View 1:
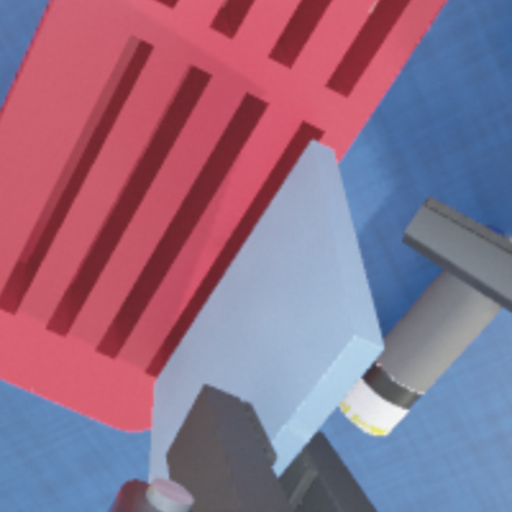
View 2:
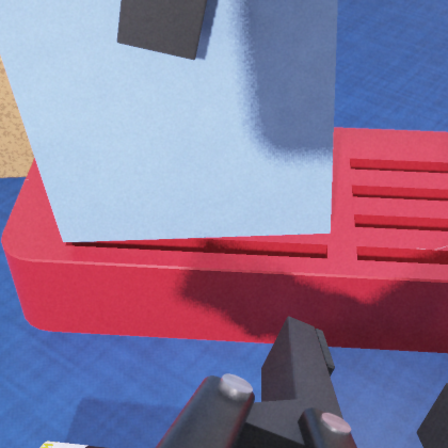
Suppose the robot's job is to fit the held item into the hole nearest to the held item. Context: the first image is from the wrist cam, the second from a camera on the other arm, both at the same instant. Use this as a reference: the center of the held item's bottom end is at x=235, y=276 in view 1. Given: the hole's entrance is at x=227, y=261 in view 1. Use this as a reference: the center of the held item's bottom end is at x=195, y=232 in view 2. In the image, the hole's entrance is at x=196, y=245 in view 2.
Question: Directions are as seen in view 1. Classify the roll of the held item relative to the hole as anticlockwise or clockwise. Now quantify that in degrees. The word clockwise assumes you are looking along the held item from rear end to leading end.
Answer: 1 degree anticlockwise

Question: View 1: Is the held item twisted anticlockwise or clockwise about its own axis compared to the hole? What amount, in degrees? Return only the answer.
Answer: 1 degree anticlockwise

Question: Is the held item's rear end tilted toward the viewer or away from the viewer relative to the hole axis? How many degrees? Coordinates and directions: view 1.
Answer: 4 degrees away

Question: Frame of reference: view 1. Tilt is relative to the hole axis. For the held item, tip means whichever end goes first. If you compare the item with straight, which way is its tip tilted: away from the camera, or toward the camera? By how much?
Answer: Toward the camera, 4 degrees

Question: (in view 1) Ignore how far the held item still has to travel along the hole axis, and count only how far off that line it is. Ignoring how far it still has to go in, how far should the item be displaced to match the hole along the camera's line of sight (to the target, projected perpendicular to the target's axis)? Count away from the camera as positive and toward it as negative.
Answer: -0.8 mm

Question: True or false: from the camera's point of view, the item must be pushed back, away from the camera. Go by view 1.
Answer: False

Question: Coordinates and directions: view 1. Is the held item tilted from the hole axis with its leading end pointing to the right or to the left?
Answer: Right

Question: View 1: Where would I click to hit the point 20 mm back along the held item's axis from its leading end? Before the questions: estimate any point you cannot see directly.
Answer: x=239, y=337

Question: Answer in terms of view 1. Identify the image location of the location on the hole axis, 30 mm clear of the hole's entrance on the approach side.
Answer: x=240, y=341

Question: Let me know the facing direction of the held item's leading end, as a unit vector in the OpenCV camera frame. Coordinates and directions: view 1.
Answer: [0.13, -0.59, 0.80]

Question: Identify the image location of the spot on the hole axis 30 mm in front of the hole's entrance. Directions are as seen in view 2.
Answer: x=192, y=133

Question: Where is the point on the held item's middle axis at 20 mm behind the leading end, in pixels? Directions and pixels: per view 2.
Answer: x=183, y=157

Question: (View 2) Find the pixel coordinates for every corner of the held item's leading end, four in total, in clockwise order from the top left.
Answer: x=67, y=230, x=329, y=221, x=330, y=233, x=63, y=243

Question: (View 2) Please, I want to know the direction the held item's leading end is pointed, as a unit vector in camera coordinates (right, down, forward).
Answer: [0.09, 0.67, 0.74]

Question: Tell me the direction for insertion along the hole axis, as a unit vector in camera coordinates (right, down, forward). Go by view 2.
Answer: [0.00, 0.67, 0.74]

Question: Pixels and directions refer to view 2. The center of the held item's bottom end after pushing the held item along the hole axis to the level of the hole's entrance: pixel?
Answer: x=195, y=249

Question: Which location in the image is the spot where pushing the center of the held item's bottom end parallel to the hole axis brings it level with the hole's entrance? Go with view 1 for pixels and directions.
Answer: x=233, y=264

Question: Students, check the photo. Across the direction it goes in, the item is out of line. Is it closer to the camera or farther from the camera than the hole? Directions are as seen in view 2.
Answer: Closer

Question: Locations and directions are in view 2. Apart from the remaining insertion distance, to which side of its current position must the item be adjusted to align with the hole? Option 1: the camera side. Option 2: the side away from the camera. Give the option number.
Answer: 2

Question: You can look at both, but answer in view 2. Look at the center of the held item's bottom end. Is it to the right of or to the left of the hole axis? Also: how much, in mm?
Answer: 0.2 mm left

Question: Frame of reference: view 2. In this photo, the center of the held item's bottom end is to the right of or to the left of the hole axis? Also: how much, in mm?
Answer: 0.2 mm left

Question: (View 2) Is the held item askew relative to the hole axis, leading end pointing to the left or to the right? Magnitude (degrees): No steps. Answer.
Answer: 5 degrees right
